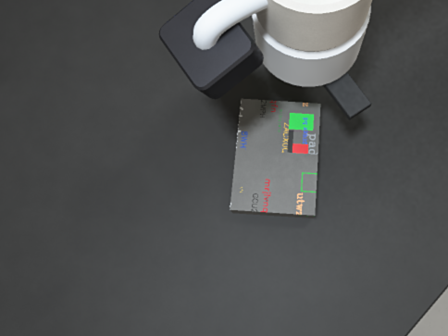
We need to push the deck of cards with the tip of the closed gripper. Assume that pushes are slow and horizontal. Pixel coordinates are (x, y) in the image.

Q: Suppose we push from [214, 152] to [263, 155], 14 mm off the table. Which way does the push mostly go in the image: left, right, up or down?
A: right

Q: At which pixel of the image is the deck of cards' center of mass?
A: [277, 158]

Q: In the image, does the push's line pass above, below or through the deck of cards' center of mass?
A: Through it

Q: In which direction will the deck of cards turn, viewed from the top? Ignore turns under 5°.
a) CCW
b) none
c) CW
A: b
